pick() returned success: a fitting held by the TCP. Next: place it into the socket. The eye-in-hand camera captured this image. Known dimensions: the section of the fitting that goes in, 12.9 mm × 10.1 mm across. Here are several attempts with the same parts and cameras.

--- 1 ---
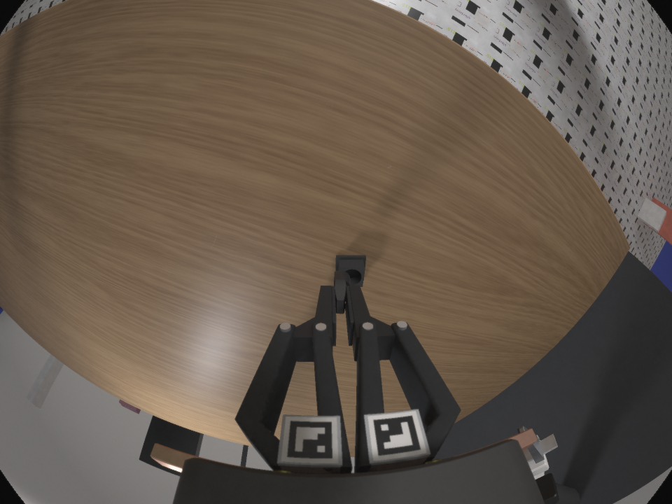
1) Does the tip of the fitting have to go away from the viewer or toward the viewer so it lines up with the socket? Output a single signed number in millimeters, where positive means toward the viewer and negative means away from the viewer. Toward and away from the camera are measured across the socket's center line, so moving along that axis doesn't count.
-6.5

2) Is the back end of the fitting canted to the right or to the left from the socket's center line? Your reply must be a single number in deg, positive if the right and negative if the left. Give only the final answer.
-2
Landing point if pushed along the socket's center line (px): (339, 270)

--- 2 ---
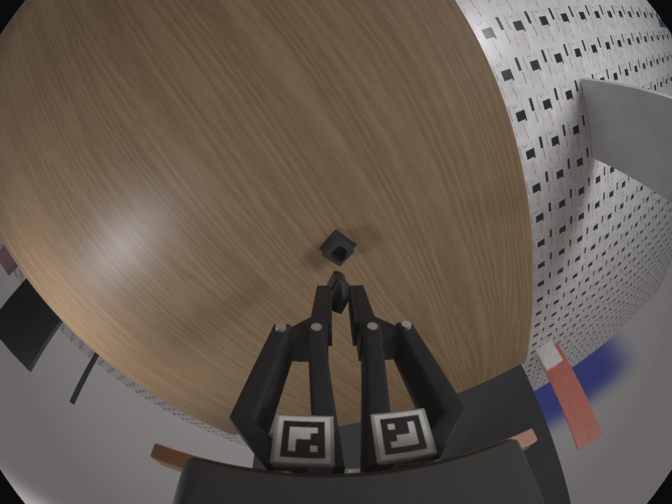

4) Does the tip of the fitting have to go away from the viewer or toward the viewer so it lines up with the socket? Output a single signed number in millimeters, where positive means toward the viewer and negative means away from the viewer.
-1.9

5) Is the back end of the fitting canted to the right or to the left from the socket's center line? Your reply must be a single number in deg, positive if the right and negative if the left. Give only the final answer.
7
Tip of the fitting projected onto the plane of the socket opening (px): (335, 252)

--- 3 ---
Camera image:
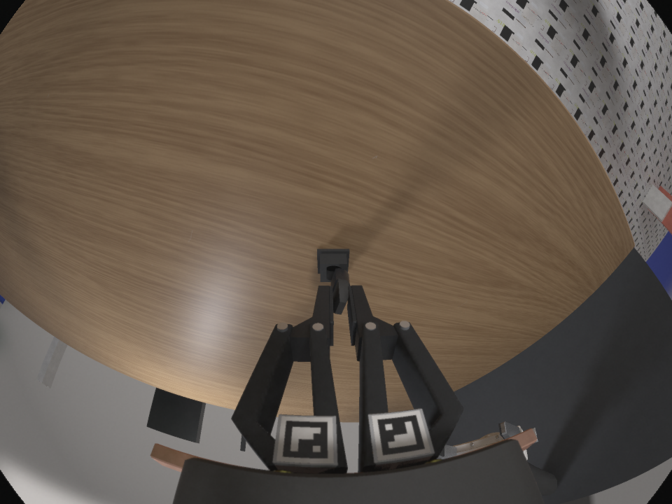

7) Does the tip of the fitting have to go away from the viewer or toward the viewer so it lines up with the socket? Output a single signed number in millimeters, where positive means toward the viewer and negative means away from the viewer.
-0.1

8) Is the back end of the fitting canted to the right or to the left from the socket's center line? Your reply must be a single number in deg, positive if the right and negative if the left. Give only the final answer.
1
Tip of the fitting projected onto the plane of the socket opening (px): (338, 273)

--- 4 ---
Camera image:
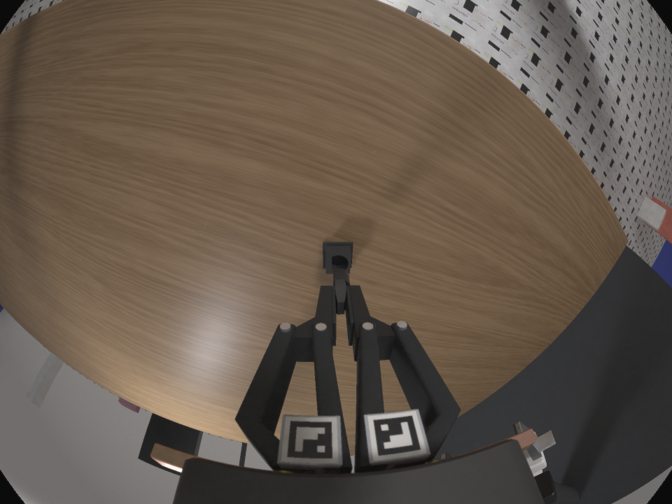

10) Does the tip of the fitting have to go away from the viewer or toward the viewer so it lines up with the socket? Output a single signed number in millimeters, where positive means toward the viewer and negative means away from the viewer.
0.0

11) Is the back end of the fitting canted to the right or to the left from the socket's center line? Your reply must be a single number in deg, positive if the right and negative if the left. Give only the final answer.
0
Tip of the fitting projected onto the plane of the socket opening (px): (338, 263)

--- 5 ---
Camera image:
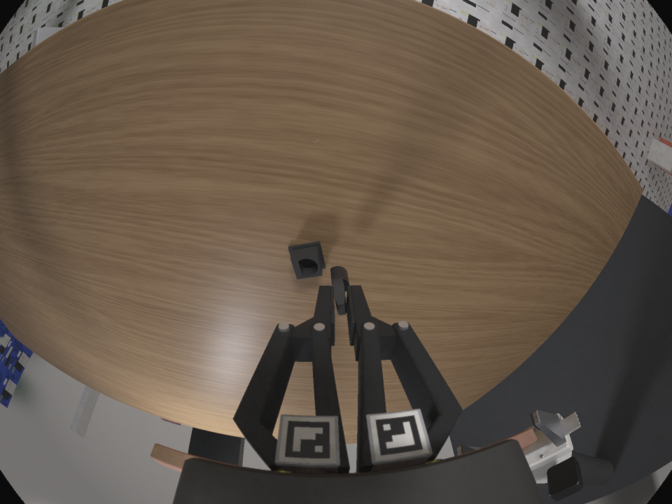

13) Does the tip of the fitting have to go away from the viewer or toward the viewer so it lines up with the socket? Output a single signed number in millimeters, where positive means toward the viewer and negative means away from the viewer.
2.4

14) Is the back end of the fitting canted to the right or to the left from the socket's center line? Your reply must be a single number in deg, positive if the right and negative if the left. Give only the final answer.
2
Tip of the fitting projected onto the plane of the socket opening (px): (336, 270)

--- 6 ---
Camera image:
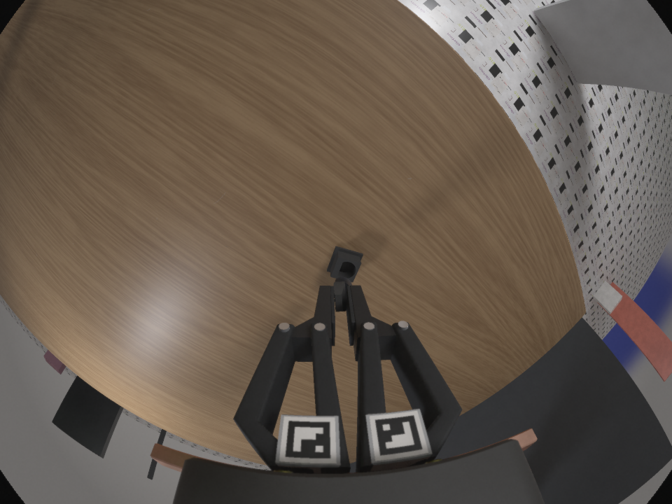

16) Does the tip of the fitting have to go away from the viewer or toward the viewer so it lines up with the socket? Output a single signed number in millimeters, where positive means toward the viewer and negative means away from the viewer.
1.4

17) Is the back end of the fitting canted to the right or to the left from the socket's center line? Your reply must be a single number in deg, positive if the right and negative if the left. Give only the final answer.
-5
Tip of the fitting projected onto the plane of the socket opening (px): (340, 272)

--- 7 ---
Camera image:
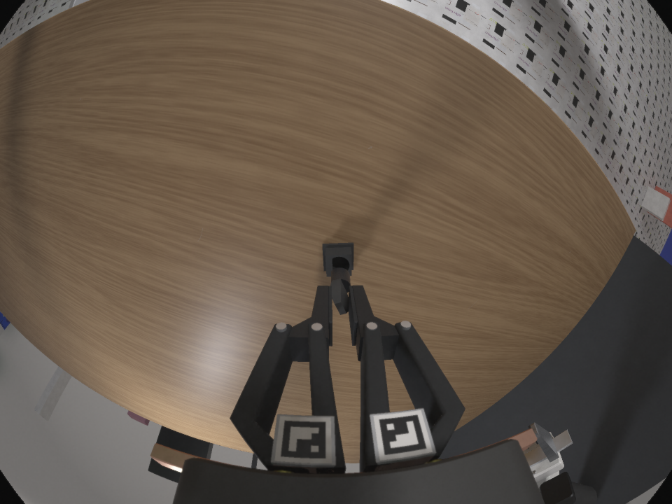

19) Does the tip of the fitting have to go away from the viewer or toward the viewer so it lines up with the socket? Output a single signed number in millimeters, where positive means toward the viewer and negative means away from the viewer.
2.4

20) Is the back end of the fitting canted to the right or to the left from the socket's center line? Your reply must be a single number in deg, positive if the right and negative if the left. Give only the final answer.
-1
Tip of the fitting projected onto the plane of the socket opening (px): (339, 268)

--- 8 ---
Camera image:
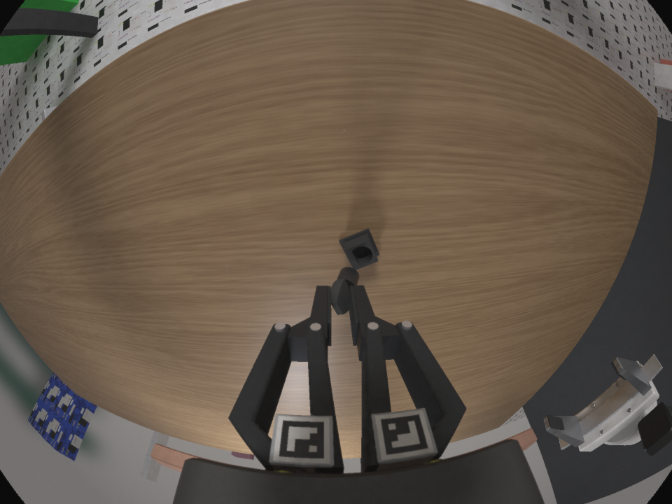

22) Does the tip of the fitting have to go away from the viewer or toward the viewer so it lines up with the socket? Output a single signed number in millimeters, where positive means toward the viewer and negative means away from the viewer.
7.9

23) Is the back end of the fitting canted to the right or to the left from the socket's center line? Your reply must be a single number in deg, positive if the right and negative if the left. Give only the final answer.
-18
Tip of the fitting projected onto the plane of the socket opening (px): (348, 268)
